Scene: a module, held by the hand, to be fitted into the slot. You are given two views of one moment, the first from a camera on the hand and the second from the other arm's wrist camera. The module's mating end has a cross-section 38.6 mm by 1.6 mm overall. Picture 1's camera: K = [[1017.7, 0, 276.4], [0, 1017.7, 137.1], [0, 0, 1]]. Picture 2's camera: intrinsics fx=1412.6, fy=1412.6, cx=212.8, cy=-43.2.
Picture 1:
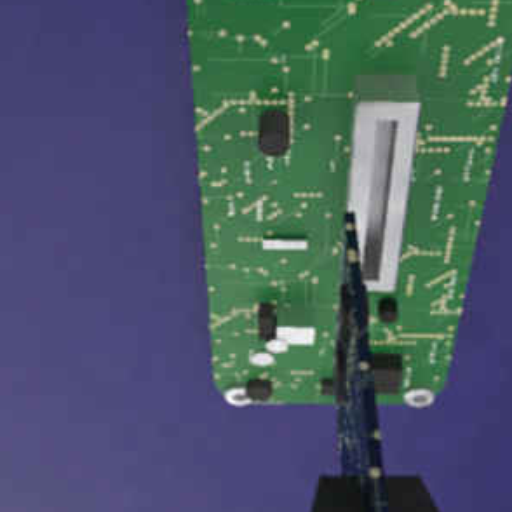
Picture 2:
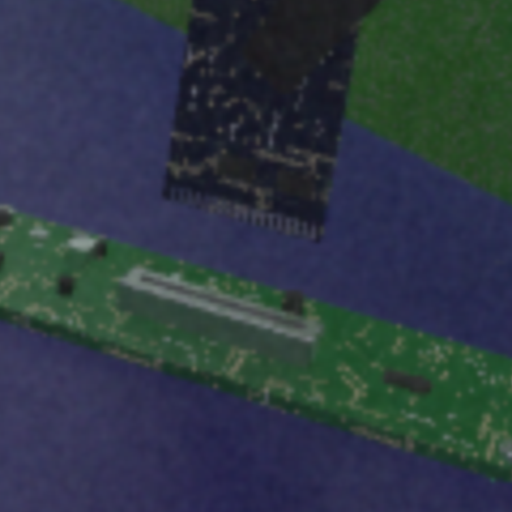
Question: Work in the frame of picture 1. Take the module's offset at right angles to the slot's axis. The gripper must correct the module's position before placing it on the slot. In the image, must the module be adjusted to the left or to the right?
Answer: To the right
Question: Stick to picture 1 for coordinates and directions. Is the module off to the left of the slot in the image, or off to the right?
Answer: It's off to the left.
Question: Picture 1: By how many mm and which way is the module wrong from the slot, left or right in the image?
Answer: 7 mm left
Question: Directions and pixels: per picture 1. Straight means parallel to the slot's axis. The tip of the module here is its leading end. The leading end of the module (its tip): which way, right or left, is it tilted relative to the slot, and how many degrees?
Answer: Left, 2°
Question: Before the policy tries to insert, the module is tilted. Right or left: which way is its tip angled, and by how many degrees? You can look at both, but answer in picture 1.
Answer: Left, 2 degrees
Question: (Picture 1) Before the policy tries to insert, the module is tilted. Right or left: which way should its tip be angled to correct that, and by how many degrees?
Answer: Right, 2 degrees
